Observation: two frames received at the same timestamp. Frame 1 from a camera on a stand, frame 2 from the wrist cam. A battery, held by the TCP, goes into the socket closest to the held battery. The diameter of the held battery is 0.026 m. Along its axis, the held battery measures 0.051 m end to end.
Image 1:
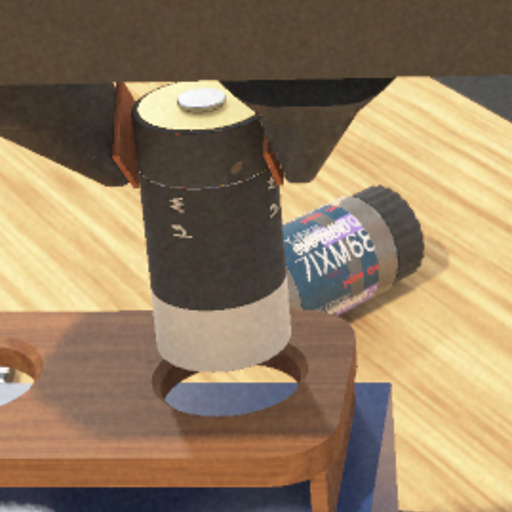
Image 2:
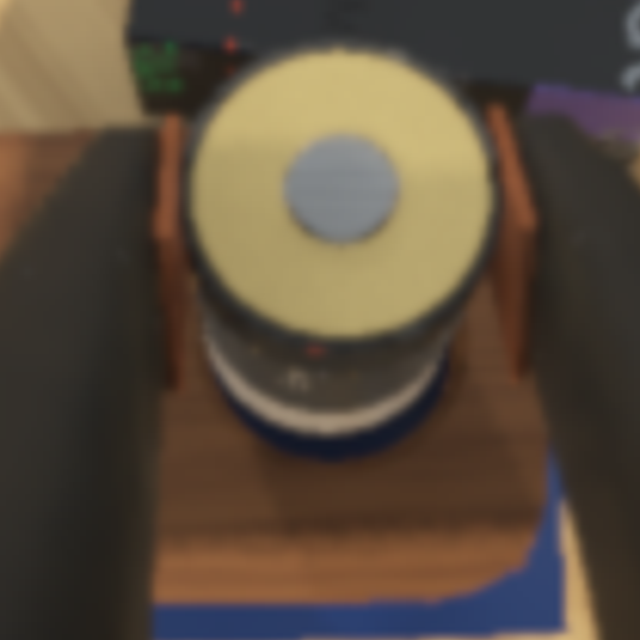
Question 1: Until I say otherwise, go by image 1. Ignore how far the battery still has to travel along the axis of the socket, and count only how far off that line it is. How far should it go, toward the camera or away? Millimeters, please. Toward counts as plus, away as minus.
+1.9 mm
